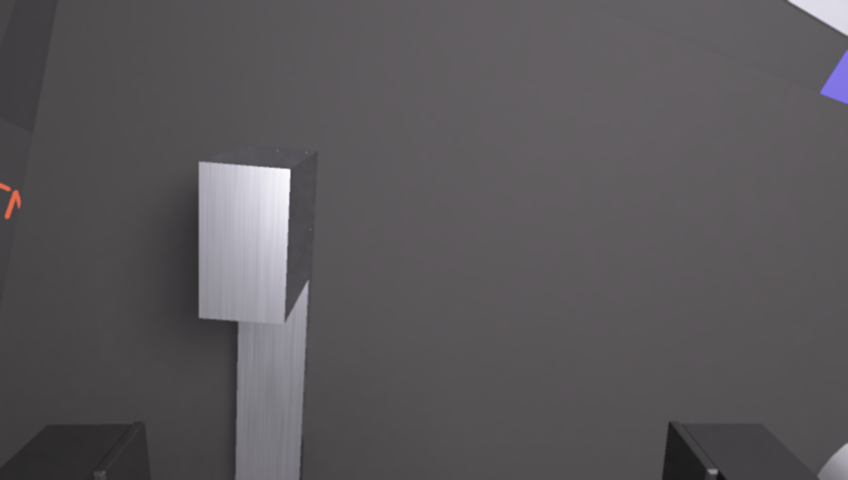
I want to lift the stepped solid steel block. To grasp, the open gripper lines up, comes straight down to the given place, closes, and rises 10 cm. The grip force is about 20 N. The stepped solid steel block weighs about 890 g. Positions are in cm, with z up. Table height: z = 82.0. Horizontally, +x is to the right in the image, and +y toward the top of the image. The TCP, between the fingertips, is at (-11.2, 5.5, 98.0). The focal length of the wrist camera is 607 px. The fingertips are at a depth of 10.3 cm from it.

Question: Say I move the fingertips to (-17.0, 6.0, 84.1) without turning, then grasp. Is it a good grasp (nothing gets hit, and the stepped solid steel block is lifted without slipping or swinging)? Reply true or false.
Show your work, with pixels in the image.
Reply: Open fingertips: (148, 243) and (371, 245)
Their height above the table: 2.1 cm
Way in: clear.
The fingers overlap it by 3.8 cm from their tips.
Width at the pads: 2.9 cm
Once gripped, the pads press on it head-on.
Weight: about 890 g
Center of mass: (266, 269), 0.9 cm horizontally from the middle of where it's gripped
The pads can hold that.
Answer: true

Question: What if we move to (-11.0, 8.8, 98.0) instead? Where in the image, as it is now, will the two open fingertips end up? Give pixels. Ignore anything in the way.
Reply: (143, 291) and (694, 293)

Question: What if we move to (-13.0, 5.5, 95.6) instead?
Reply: (109, 406) and (529, 405)

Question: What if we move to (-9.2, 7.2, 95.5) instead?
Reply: (295, 324) and (720, 325)
